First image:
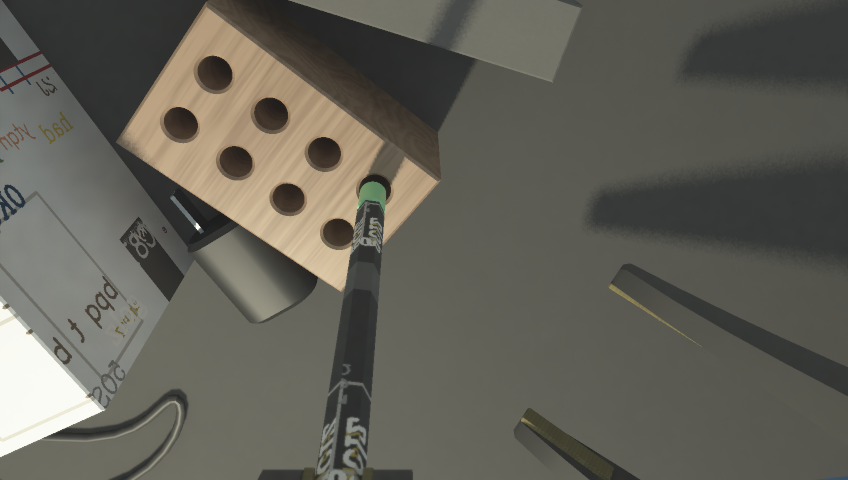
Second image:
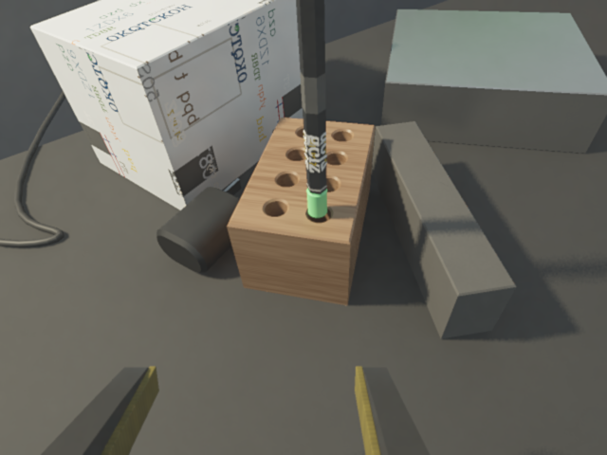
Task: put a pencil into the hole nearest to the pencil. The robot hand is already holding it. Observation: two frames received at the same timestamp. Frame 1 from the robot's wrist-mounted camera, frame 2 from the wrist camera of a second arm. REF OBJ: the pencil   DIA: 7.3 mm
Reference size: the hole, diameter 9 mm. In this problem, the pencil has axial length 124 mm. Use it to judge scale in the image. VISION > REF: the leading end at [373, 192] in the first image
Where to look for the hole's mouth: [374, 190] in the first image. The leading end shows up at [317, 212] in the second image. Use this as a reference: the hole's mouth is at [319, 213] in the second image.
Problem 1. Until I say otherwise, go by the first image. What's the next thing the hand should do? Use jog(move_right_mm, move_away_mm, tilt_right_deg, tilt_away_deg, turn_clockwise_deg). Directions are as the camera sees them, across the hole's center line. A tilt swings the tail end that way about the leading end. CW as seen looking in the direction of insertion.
jog(0.4, -0.5, -1, 0, 0)
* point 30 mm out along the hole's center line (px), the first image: [367, 240]
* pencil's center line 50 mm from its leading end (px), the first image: [362, 287]
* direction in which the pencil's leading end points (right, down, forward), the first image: [-0.01, -0.46, 0.89]
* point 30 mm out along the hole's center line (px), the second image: [317, 148]
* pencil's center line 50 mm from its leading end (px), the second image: [313, 91]
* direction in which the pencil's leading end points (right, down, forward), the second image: [0.05, 0.67, 0.74]
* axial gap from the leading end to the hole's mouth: 0.2 mm
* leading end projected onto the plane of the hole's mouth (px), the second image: [317, 212]
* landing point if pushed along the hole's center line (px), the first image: [373, 192]
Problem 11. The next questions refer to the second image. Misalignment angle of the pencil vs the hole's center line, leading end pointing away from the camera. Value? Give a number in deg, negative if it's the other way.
1
